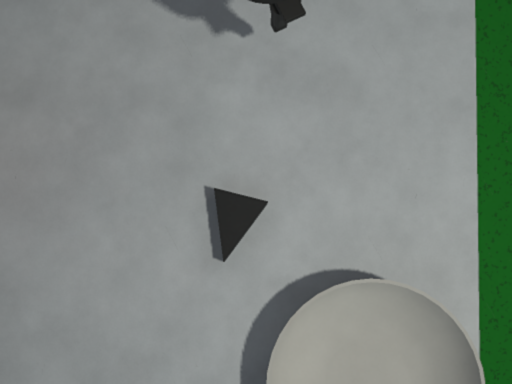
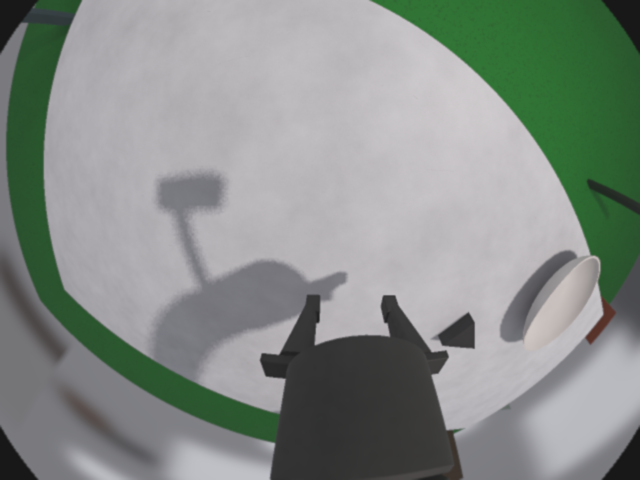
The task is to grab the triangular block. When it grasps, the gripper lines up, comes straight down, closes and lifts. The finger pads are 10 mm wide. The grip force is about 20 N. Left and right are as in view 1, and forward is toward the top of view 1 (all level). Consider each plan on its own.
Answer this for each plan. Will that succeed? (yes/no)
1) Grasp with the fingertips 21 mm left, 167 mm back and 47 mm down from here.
no
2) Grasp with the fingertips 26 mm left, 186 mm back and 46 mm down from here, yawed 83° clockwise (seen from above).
no
